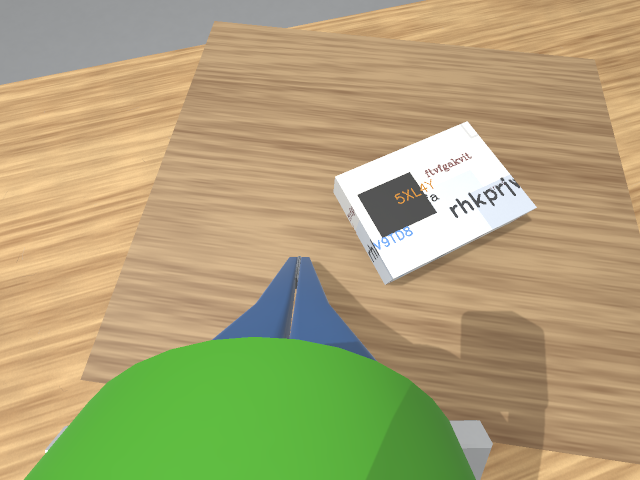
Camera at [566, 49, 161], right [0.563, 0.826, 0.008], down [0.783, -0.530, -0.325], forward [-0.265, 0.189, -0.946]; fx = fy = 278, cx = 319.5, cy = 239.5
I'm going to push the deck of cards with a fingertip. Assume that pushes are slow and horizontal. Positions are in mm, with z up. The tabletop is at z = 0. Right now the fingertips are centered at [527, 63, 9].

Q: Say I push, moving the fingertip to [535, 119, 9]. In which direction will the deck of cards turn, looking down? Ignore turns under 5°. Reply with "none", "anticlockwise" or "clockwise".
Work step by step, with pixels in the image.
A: The push goes from [299, 260] to [385, 219].
In the image, it goes mostly right.
The center of mass is at [428, 199].
The push's line passes through the center of mass.
Pushing right, through the center of mass, slides it with almost no turn.
Answer: none
